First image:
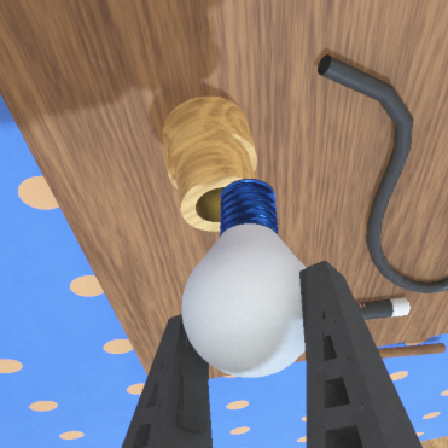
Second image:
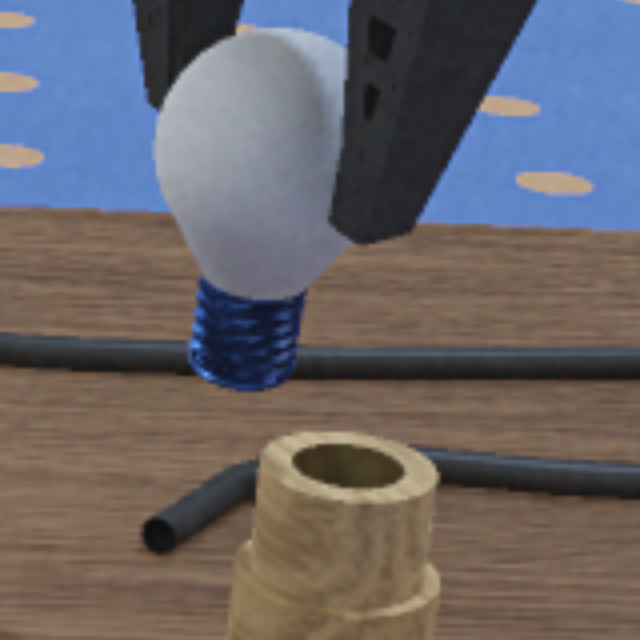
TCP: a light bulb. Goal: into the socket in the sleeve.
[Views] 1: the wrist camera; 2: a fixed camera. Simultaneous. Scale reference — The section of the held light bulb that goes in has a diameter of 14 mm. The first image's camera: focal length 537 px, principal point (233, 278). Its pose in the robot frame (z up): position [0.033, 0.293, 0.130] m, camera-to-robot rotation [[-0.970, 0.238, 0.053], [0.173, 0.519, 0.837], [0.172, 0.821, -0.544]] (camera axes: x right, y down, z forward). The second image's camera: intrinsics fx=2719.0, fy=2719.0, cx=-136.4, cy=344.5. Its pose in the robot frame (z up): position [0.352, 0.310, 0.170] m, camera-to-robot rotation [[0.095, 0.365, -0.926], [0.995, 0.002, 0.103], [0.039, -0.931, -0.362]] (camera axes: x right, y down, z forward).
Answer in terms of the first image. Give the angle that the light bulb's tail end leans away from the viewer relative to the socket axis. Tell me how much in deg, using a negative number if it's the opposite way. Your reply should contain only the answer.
1
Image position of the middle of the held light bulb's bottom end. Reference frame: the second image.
(240, 365)
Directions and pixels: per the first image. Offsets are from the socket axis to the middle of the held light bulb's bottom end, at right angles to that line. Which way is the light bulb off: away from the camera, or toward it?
toward
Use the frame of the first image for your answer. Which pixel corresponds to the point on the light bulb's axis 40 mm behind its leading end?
(250, 343)
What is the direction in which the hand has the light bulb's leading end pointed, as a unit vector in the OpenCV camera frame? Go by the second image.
[-0.07, 0.85, 0.52]
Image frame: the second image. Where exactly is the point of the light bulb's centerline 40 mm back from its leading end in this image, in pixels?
(285, 87)
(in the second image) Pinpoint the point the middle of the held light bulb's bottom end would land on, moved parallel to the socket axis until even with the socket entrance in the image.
(232, 442)
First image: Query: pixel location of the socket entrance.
(221, 205)
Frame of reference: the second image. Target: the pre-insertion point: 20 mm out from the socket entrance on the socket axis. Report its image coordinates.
(364, 320)
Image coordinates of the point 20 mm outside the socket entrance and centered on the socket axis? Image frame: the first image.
(233, 262)
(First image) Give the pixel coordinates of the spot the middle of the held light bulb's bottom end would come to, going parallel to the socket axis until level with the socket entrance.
(240, 165)
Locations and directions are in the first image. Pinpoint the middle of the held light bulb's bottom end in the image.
(248, 195)
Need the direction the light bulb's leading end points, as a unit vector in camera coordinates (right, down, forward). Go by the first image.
[0.00, -0.86, 0.52]
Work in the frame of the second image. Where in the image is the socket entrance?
(348, 466)
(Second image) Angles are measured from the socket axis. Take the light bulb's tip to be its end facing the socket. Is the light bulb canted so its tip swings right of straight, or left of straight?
Left
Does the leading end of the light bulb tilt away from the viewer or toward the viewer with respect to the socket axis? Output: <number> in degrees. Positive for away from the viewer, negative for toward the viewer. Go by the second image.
10
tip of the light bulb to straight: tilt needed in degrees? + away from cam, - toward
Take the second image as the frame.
-10°
